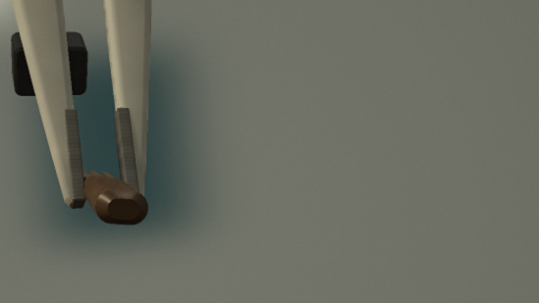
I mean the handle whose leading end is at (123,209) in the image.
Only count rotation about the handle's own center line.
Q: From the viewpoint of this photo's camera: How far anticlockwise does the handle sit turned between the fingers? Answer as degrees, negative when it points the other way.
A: -6
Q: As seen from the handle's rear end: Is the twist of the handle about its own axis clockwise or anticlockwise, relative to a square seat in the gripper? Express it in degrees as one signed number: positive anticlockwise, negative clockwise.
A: 6
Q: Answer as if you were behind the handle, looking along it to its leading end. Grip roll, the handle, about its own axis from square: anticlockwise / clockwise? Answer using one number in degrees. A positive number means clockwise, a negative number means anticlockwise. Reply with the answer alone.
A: -6
